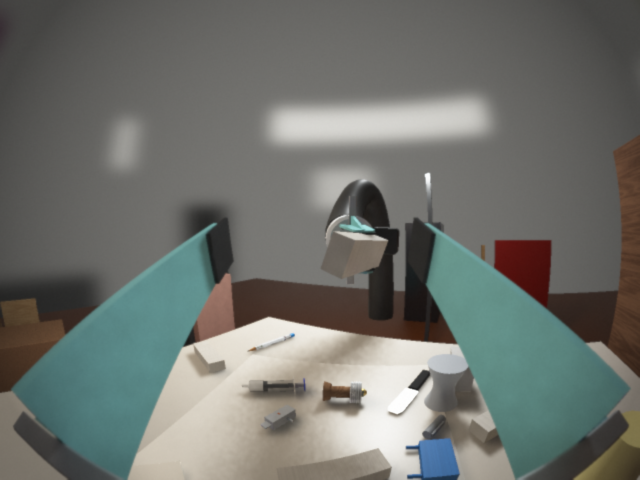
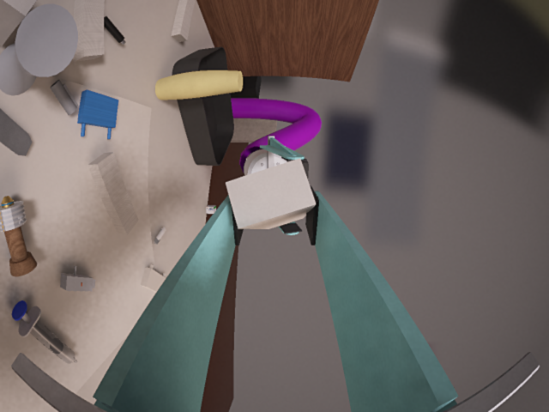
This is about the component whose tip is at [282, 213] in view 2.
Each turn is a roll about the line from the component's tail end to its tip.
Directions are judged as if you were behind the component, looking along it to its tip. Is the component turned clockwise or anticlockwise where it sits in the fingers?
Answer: Anticlockwise
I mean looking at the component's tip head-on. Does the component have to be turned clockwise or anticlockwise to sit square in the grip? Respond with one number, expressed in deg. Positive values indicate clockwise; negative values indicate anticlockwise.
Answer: -17.1
